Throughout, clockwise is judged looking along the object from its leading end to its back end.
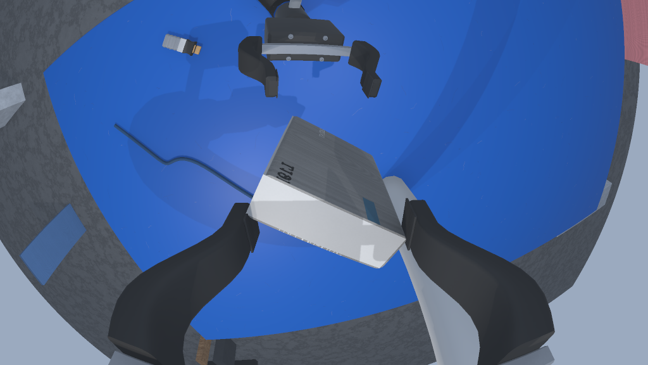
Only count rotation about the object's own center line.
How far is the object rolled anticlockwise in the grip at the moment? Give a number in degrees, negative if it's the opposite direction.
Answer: 29.6
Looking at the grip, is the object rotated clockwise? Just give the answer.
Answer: no
